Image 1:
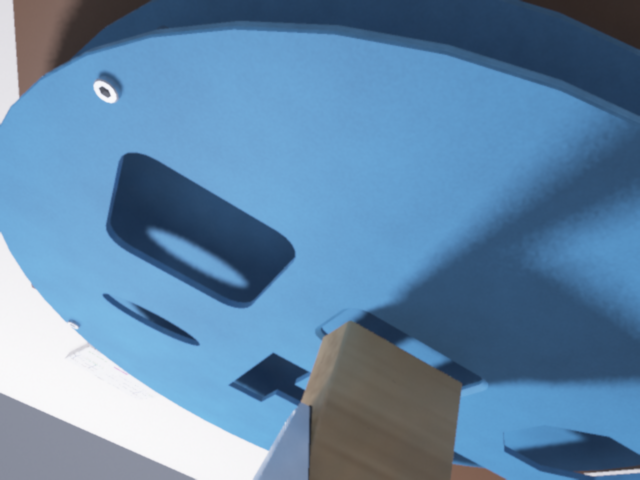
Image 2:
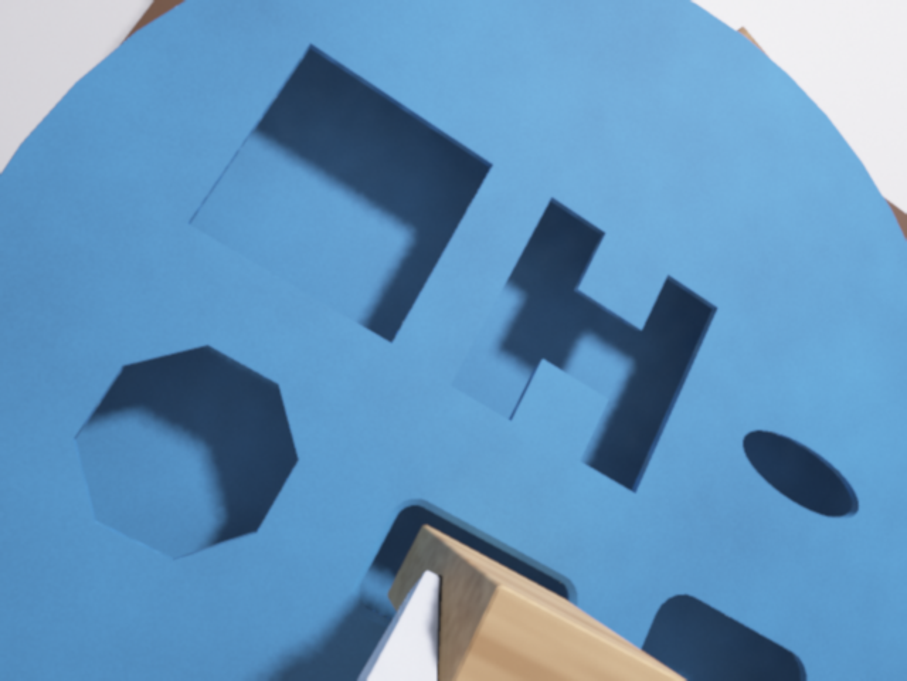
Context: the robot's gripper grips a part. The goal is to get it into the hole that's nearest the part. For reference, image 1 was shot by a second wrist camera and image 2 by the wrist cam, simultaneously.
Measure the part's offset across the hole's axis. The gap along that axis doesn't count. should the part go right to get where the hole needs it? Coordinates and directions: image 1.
yes

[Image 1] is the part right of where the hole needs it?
no
